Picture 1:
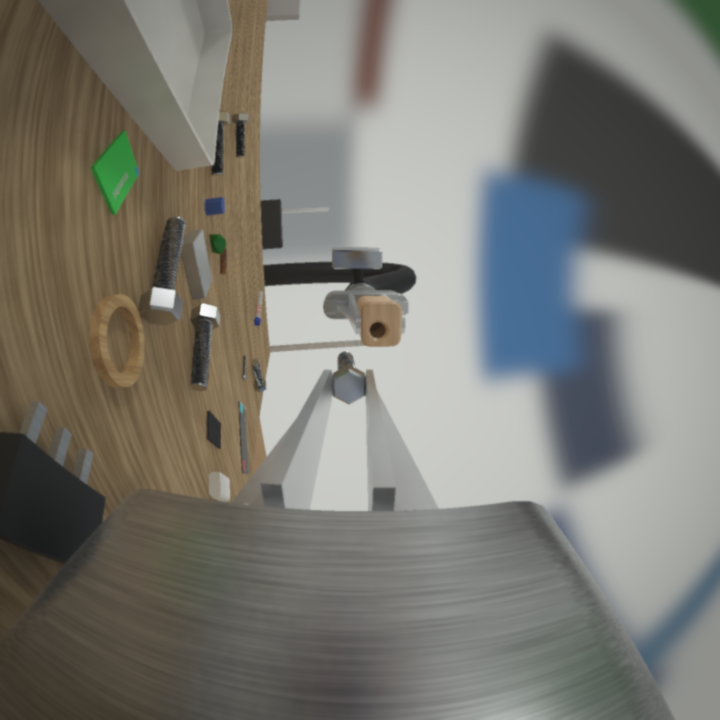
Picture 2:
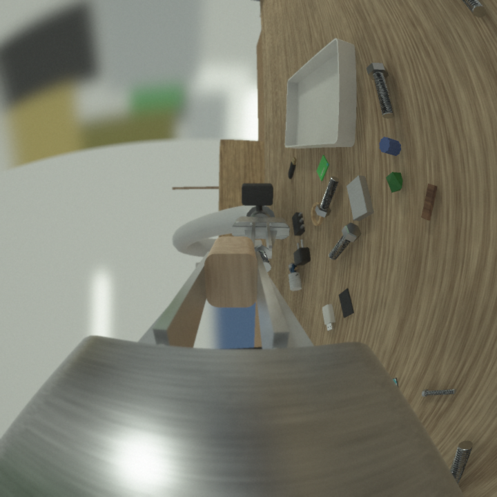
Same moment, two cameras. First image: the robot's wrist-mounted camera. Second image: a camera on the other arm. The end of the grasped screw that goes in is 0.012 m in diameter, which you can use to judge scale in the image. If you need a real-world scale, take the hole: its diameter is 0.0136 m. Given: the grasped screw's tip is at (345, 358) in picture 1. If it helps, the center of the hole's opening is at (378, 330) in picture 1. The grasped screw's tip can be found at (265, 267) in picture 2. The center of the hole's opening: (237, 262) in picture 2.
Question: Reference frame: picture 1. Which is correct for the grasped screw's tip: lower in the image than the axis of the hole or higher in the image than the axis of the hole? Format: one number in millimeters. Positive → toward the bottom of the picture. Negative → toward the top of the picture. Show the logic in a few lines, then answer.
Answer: Leading end at (345, 358), hole at (378, 330)
Gap along the axis ≈ 29.1 mm
Pushed straight in, it lands at (344, 348)
Its miss has a component of 18.0 px toward the bottom of the picture
Scale that way ≈ 1.21 px/mm
Offset = 18.0 / 1.21 = 14.9 mm
=> 14.9

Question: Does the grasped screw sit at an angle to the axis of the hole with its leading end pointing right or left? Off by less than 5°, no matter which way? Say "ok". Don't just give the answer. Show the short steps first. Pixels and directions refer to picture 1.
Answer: Leading end at (345, 358)
50 mm back along its center line: (348, 382)
If it were straight, that would be at (348, 382)
The difference has a component of 0.7 px right
At about 1.73 px/mm, that's 0.7 / 1.73 = 0.4 mm
Its tail end leans asin(0.4 / 50) = 0° that way
=> ok

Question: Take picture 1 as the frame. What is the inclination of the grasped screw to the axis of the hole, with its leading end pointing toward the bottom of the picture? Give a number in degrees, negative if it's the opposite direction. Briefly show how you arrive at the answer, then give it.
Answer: Leading end at (345, 358)
50 mm back along its center line: (348, 382)
If it were straight, that would be at (348, 382)
The difference has a component of 0.4 px toward the bottom of the picture
At about 1.62 px/mm, that's 0.4 / 1.62 = 0.2 mm
Its tail end leans asin(0.2 / 50) = 0° that way
=> 0
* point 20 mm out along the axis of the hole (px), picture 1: (381, 335)
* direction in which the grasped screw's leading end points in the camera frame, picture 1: [-0.06, -0.28, 0.96]
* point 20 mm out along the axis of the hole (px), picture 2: (237, 256)
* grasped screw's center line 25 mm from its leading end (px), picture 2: (263, 260)
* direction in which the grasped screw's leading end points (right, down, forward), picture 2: [0.01, 0.25, -0.97]
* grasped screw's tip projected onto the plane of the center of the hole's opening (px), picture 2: (268, 278)
